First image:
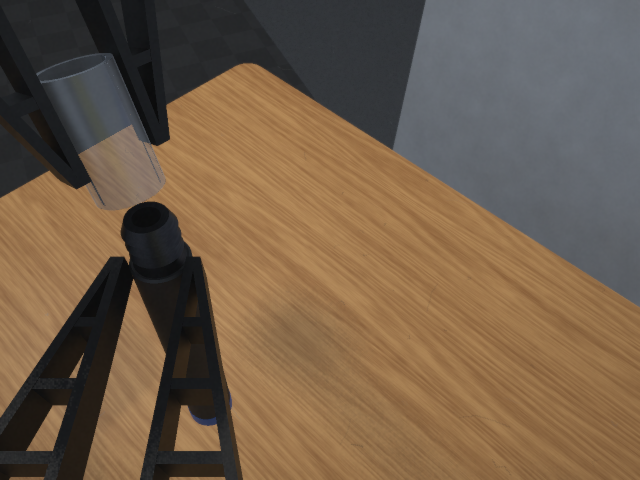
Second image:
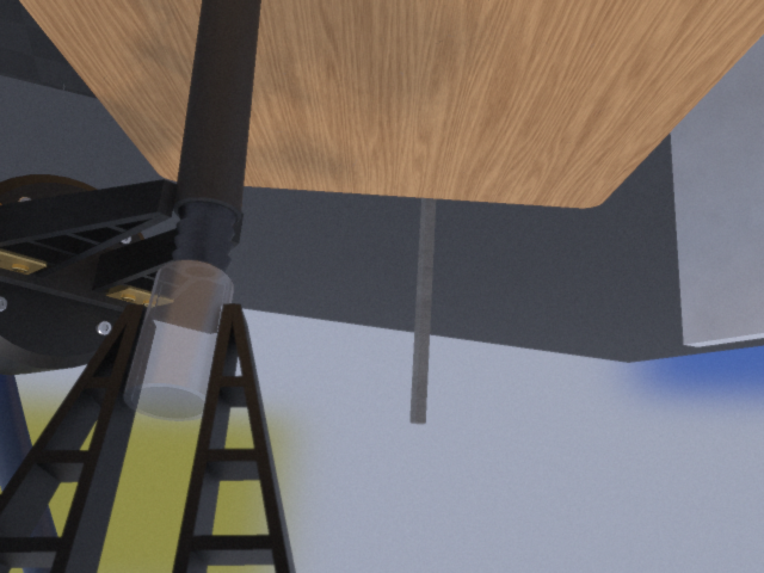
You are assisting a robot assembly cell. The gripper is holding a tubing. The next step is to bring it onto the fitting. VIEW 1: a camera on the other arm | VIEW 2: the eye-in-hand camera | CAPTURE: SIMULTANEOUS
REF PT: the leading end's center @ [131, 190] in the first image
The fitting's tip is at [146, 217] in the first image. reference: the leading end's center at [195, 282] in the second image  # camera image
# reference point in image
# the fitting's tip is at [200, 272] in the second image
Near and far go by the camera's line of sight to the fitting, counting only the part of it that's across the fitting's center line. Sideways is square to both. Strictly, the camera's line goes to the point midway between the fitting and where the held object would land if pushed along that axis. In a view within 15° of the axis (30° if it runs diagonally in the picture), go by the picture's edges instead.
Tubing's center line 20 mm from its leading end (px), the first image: [93, 113]
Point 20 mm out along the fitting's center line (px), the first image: [123, 150]
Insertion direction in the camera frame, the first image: [-0.01, 0.67, 0.74]
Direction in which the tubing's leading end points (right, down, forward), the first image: [0.19, 0.79, 0.58]
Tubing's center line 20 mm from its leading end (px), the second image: [178, 359]
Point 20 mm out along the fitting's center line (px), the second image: [191, 353]
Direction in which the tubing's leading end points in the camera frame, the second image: [-0.01, -0.80, 0.60]
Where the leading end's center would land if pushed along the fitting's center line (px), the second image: [197, 263]
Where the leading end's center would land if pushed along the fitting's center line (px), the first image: [136, 205]
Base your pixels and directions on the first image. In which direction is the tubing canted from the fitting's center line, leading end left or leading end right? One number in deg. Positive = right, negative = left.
6
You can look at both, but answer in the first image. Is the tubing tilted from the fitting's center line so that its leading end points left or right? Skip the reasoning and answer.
Right
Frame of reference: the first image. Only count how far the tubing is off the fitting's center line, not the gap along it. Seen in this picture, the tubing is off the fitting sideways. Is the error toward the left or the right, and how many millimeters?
Toward the left, 1.2 mm
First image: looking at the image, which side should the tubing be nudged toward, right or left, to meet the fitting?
right
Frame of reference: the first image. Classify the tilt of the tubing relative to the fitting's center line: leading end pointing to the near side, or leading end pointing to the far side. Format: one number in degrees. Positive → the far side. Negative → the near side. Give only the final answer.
-16
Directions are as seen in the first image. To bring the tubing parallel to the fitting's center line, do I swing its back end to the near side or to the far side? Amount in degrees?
16° to the near side
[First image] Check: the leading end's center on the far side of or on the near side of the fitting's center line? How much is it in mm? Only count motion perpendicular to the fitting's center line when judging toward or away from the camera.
5.1 mm to the far side
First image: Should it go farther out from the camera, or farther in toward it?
Farther in toward the camera, 5.1 mm.
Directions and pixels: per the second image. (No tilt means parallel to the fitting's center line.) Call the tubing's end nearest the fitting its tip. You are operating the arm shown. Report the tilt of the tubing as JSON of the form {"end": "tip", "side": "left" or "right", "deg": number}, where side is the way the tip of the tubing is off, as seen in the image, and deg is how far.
{"end": "tip", "side": "right", "deg": 4}
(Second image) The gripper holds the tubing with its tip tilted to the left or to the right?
The tip is tilted to the right.
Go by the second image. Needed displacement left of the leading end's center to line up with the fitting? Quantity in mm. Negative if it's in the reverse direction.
-0.8
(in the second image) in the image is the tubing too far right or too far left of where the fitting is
too far left
